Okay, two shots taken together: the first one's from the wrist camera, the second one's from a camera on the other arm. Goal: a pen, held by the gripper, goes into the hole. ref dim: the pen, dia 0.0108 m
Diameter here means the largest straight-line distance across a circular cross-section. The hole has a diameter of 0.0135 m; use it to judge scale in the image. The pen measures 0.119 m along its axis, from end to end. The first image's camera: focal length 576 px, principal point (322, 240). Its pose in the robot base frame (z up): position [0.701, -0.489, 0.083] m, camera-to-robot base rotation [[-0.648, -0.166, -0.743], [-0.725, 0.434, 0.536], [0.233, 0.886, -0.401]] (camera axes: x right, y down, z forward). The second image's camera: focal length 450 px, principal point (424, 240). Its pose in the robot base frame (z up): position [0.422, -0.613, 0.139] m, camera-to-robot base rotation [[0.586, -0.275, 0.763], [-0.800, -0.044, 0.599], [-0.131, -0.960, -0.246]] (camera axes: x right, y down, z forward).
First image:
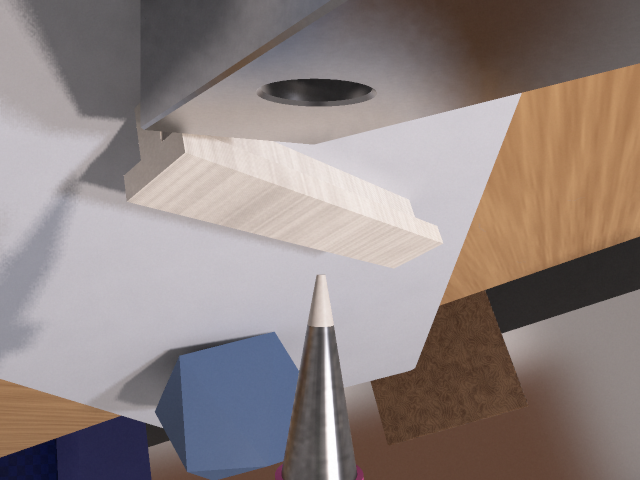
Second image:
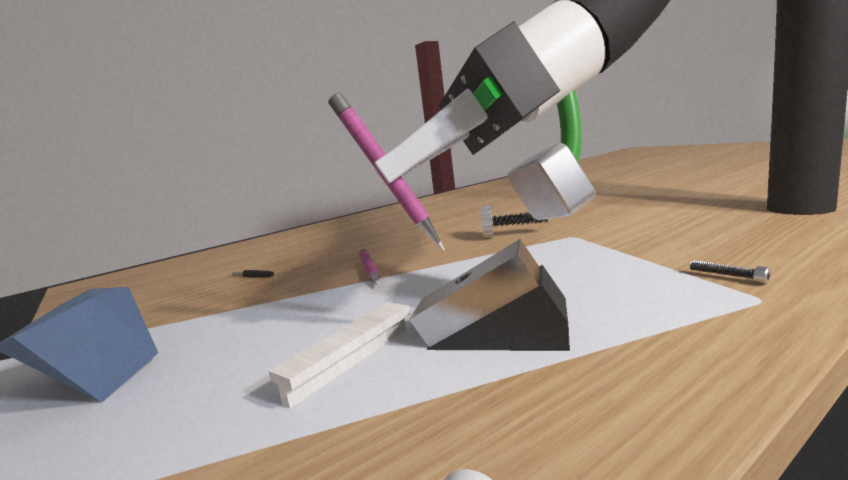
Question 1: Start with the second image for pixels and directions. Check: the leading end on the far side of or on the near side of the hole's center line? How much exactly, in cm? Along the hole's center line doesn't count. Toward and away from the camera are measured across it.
near side, 0.06 cm
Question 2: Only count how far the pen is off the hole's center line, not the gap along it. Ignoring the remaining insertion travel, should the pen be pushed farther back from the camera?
Yes.
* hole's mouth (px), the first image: (316, 94)
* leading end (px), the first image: (320, 274)
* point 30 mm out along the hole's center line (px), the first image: (314, 340)
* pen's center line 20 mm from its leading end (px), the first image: (319, 438)
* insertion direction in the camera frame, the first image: [0.01, -1.00, -0.03]
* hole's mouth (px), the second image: (462, 278)
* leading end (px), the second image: (444, 250)
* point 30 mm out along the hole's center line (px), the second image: (436, 240)
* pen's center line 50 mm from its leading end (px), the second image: (398, 187)
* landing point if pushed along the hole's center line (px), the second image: (463, 277)
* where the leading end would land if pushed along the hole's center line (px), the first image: (322, 93)
